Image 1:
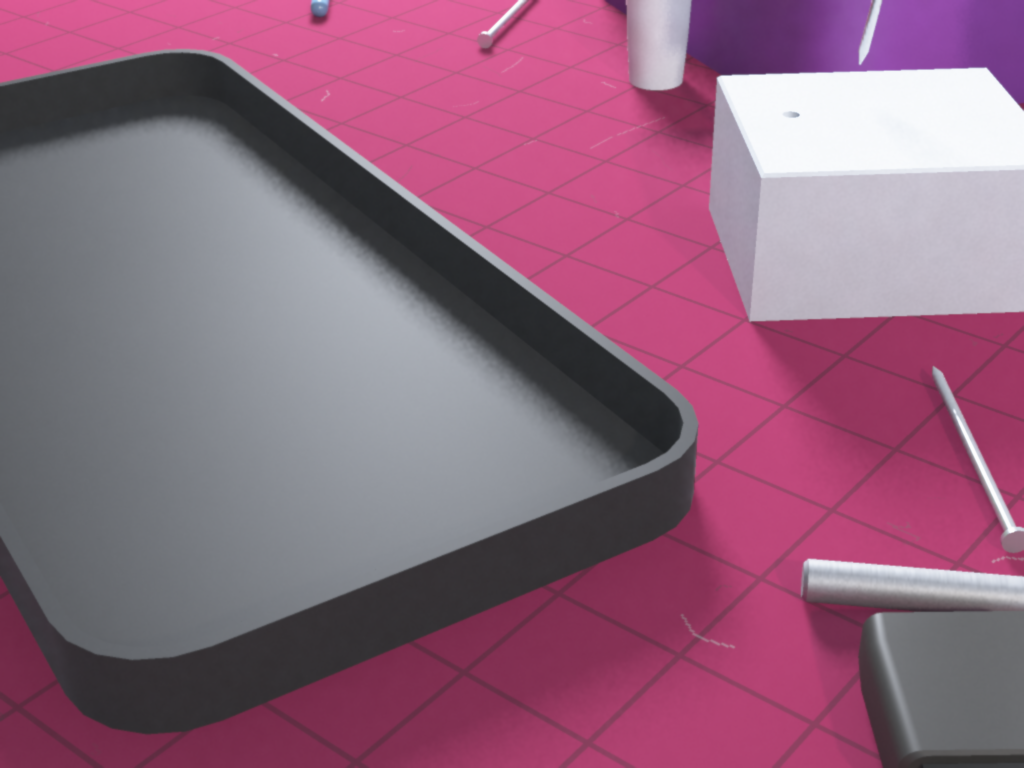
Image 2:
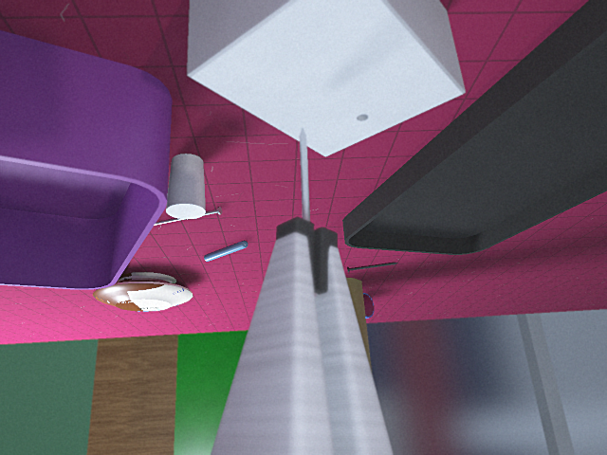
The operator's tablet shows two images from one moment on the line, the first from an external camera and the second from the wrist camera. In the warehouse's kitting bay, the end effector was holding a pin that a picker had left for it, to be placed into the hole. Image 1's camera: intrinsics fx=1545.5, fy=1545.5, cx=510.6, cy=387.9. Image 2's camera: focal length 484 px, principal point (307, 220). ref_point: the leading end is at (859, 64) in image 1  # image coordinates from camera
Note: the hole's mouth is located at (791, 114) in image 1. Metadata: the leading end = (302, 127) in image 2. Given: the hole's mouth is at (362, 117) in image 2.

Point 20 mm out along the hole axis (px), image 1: (799, 22)
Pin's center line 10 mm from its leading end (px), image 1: (871, 20)
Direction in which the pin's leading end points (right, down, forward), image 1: [-0.12, 0.80, 0.58]
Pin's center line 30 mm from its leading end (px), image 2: (306, 213)
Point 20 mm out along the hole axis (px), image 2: (369, 173)
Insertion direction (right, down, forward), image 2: [-0.07, -0.92, 0.38]
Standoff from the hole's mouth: 6.3 mm
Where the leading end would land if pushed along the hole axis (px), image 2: (301, 110)
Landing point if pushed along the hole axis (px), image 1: (856, 92)
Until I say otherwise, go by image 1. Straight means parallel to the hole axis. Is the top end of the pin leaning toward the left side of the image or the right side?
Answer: Right side
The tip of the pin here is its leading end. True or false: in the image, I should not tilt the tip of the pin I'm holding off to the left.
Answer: True
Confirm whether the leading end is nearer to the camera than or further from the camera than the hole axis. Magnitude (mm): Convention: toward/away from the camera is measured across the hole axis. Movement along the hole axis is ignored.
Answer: Further, 15.2 mm
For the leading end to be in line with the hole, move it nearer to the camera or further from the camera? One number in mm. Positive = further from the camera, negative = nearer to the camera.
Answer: -15.2
